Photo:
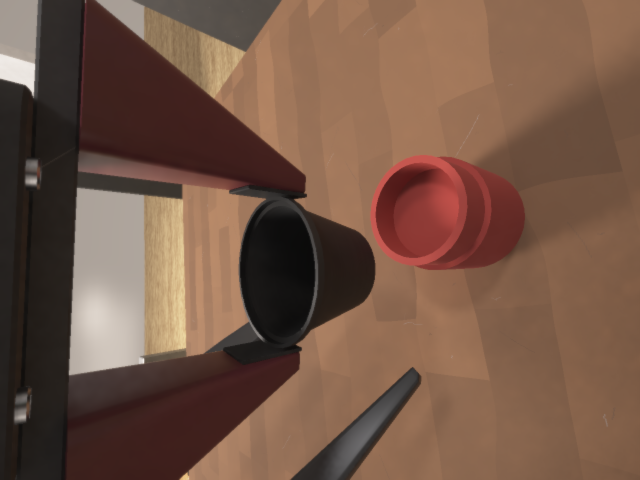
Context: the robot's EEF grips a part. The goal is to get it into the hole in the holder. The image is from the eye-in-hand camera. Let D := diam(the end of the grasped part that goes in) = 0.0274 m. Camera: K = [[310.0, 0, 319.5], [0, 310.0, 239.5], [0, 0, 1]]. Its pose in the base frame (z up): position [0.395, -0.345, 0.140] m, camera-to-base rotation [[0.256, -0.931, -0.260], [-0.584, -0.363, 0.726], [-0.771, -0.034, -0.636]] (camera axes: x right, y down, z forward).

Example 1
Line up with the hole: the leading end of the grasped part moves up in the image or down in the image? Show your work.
Leading end at (344, 267), hole at (412, 210)
Gap along the axis ≈ 20.8 mm
Pushed straight in, it lands at (383, 266)
Its miss has a component of 57.3 px down in the image
Scale that way ≈ 2.69 px/mm
Offset = 57.3 / 2.69 = 21.3 mm
Answer: Up

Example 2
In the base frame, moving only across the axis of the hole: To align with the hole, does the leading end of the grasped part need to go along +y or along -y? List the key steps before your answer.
Move down in the image ≈ -21.3 mm, along [-0.95, -0.32, 0.00]
Move farther from the camera ≈ -11.4 mm, along [-0.32, 0.95, 0.00]
y: -21.3 × -0.32 + -11.4 × 0.95 = -4.0 mm
Answer: -y

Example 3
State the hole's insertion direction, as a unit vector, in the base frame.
[0.00, 0.00, -1.00]

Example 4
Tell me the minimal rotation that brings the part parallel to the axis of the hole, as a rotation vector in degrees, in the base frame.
[0, 0, 0]

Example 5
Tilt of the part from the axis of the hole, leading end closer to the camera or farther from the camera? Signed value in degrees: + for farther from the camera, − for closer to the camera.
0

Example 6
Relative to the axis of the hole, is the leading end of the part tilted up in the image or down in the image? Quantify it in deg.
0°

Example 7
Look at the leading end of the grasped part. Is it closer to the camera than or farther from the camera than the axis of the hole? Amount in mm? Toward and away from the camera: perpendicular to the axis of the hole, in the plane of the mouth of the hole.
11.4 mm farther
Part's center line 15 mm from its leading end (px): (310, 269)
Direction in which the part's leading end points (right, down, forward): [0.77, 0.03, 0.64]
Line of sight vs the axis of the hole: 35°
